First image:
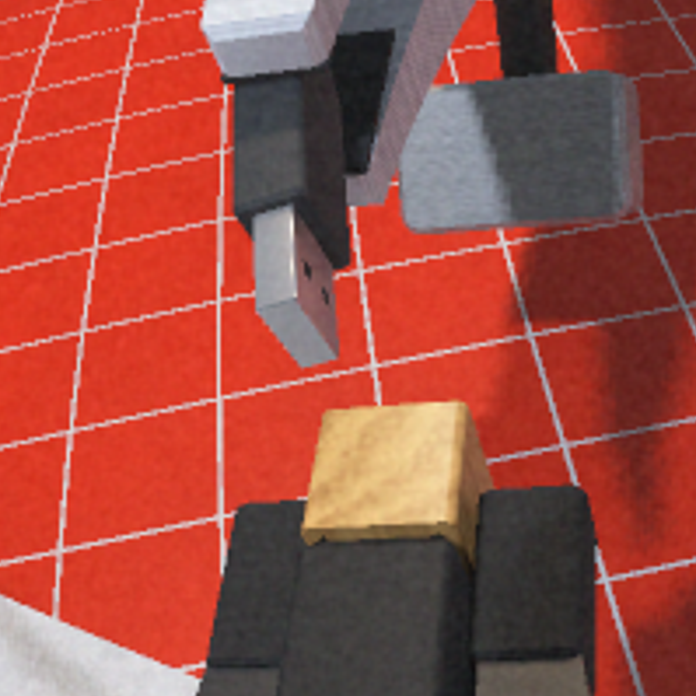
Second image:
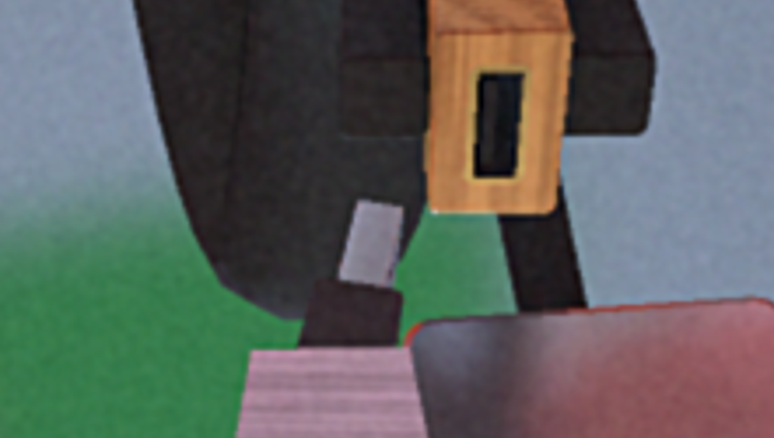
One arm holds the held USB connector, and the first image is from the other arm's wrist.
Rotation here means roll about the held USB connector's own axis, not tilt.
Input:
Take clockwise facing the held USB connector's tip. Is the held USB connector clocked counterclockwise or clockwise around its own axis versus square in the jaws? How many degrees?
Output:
Counterclockwise, 4°
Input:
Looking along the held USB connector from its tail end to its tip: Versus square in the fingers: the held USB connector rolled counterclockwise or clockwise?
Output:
Clockwise
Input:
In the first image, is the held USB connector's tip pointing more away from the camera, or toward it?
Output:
Toward
